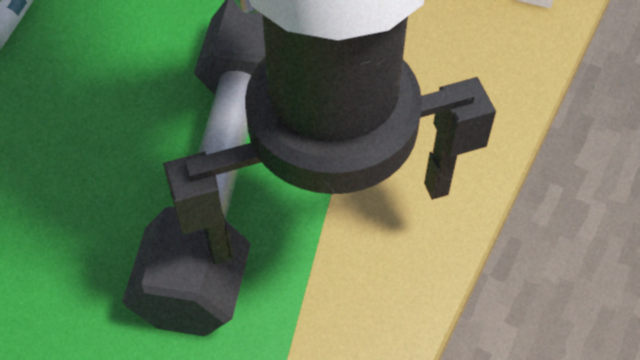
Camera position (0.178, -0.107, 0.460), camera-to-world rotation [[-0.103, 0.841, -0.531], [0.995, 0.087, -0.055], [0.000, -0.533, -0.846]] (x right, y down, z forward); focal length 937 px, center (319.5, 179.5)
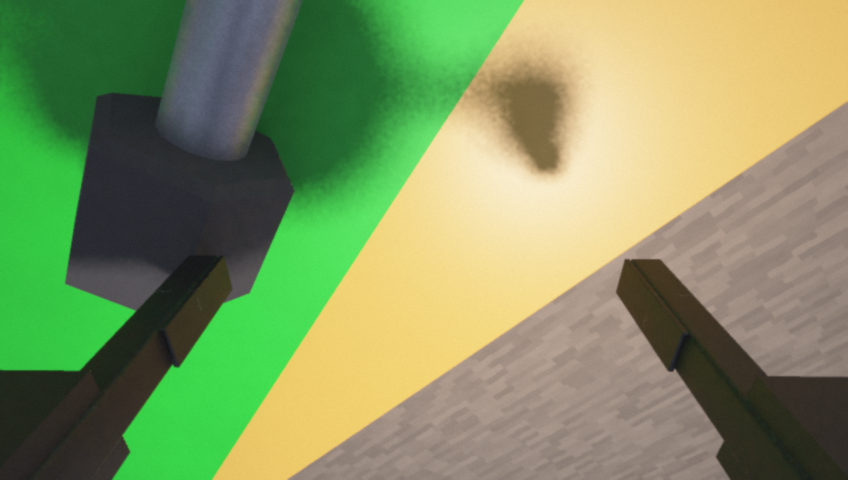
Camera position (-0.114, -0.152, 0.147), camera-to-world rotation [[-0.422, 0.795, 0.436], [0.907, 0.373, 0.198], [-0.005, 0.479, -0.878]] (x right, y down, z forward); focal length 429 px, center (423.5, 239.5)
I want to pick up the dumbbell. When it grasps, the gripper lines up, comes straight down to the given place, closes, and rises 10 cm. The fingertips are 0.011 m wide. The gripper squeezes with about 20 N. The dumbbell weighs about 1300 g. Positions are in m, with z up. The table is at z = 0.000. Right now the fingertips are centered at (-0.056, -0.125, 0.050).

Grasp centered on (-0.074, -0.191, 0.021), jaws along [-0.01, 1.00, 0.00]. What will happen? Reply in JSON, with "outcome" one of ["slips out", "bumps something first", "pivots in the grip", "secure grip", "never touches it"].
{"outcome": "pivots in the grip"}
